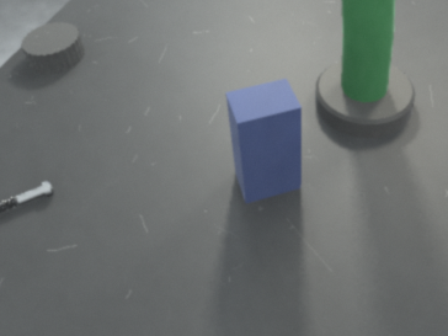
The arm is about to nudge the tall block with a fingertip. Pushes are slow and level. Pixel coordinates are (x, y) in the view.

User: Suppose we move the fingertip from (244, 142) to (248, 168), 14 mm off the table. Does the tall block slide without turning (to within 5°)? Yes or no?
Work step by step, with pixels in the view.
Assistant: In the view, it goes mostly down.
The center of mass is at (265, 142). Projected to the push's height, it's at (267, 169).
The push's line passes left of the center of mass.
Pushing down, left of the center of mass, turns it counterclockwise.
Answer: No
